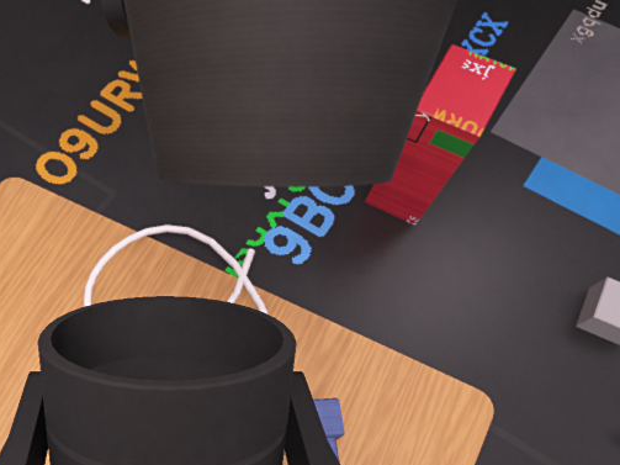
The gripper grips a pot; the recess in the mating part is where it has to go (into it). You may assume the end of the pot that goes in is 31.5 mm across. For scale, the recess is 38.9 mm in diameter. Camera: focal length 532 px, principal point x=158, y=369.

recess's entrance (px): x=166, y=331
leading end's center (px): x=270, y=177
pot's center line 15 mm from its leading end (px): x=279, y=52
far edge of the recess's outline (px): x=175, y=298
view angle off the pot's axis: 86 deg
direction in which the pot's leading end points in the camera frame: [0.00, 0.92, 0.40]
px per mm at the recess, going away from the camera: 2.1
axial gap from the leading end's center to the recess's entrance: 25 mm
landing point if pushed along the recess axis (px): x=256, y=346
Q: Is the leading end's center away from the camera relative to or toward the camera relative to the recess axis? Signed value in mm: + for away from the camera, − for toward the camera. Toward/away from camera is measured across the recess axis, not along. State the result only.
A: -5
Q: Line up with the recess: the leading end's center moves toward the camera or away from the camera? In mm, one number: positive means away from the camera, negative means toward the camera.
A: 5
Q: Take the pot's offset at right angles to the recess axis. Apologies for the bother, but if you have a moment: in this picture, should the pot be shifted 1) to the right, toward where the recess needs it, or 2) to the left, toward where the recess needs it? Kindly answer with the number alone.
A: 2
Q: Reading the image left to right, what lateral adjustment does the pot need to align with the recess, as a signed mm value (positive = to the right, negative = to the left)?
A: -15 mm
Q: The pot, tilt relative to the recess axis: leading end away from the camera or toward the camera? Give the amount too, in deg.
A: toward, 1 deg
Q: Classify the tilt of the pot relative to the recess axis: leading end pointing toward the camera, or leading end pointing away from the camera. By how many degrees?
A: toward, 1 deg
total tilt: 1 deg
